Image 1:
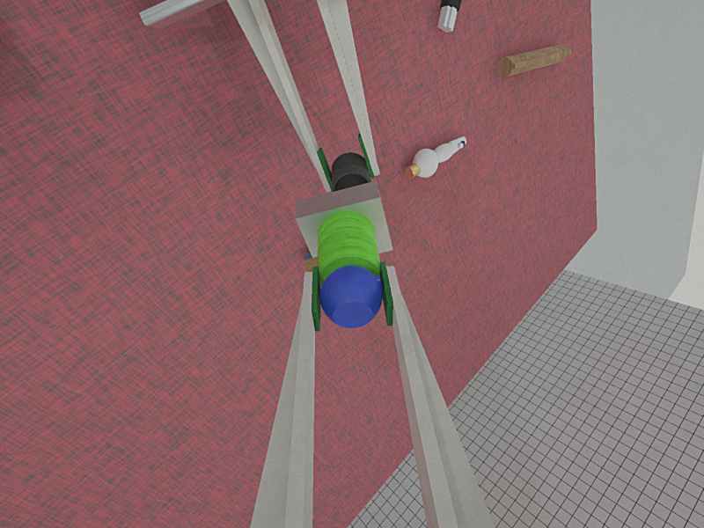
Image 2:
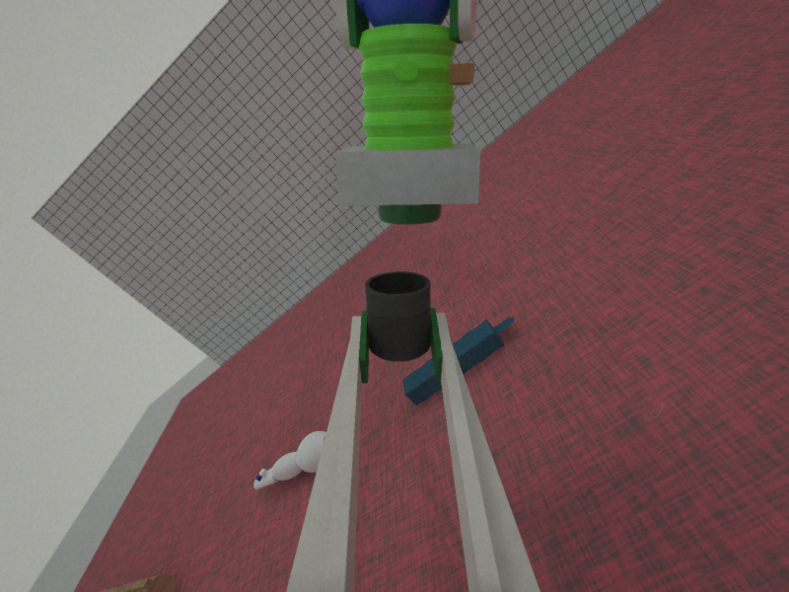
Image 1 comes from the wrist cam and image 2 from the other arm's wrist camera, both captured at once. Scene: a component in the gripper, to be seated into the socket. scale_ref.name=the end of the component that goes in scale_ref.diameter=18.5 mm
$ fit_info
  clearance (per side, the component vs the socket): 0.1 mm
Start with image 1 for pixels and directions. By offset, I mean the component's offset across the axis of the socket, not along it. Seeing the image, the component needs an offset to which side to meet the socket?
The right

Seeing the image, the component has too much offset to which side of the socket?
The left

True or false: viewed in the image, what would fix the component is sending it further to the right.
True

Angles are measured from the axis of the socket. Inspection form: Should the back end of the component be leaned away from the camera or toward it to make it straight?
The back end should be leaned 2° toward the camera.

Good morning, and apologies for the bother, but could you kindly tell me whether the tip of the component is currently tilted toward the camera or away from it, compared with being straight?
Toward

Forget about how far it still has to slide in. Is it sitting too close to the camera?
Yes
